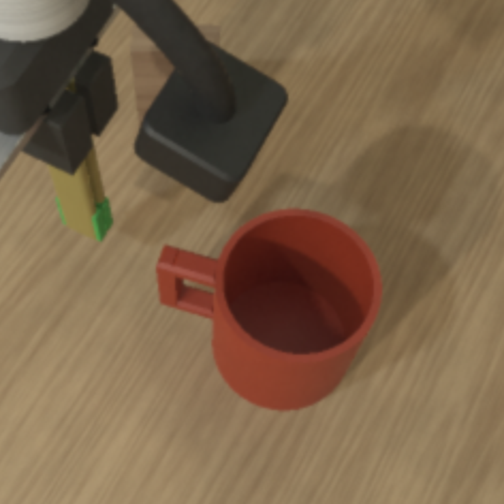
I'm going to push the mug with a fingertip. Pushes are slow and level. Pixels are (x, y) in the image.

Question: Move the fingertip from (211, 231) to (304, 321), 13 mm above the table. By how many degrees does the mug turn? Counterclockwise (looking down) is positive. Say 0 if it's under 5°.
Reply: -44
